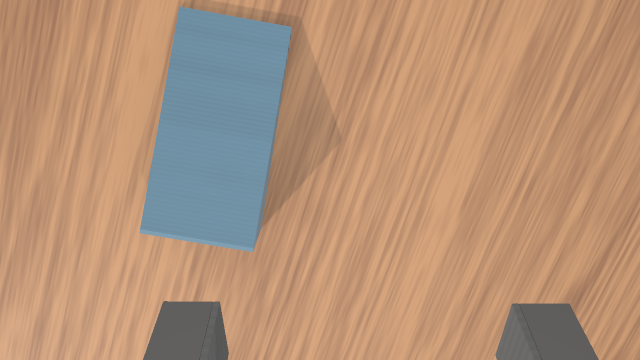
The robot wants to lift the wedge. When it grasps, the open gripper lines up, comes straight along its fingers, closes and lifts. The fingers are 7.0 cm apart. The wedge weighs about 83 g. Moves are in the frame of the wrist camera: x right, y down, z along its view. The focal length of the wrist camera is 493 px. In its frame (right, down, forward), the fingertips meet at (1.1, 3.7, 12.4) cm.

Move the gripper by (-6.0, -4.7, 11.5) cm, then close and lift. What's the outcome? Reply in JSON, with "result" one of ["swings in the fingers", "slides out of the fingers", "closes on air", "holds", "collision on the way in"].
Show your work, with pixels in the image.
Open fingertips: (145, 160) and (290, 160)
Their height above the table: 0.9 cm
Way in: clear.
The fingers overlap it by 2.3 cm from their tips.
Width at the pads: 5.6 cm
Once gripped, the pads press on it about 10° from head-on.
Weight: about 83 g
Center of mass: (215, 155)
The pads can hold that.
Answer: {"result": "holds"}
